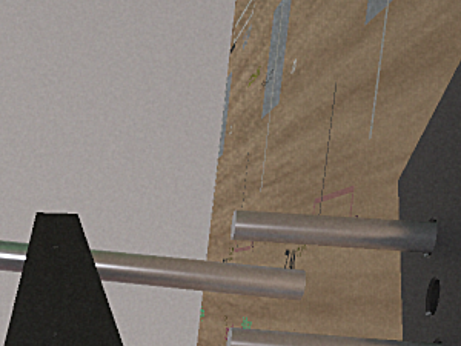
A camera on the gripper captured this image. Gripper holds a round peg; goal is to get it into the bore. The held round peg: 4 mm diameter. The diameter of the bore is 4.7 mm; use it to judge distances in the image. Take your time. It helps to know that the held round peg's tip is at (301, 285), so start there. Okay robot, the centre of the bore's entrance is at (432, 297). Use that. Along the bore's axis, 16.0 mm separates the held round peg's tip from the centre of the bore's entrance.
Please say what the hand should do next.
Swing the round peg's rear end 4.8° to the far side, pivoting on its tip. Move the round peg 0.7 mm to the near side. Then guide it straight in.
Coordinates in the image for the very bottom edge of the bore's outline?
(429, 315)
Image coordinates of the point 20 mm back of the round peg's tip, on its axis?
(146, 270)
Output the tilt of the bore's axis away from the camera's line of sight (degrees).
73.7°
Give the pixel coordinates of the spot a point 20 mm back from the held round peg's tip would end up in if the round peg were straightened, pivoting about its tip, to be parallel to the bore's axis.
(144, 274)
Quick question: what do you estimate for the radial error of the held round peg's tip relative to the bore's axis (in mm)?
0.8 mm
